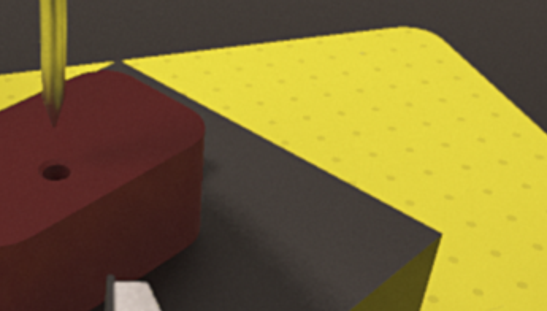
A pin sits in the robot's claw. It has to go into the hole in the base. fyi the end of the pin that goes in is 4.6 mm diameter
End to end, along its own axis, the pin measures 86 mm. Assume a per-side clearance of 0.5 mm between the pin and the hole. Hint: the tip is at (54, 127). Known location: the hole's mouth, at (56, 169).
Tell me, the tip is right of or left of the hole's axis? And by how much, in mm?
right, 0.3 mm

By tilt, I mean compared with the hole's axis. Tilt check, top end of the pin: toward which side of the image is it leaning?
Right

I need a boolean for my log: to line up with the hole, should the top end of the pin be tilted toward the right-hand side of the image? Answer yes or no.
no

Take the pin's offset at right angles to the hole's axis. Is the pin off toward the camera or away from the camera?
away from the camera

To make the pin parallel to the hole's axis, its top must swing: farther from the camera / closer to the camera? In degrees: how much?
closer, 3.9°

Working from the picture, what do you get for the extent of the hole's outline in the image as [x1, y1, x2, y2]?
[42, 160, 70, 177]

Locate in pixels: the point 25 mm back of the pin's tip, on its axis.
(52, 8)

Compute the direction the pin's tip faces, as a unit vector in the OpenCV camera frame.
[-0.01, 0.84, 0.54]

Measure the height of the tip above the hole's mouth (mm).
8.3 mm

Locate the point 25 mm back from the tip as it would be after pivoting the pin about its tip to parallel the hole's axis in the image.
(44, 12)

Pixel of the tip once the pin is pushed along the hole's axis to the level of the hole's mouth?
(56, 160)

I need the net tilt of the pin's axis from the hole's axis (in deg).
5.2°
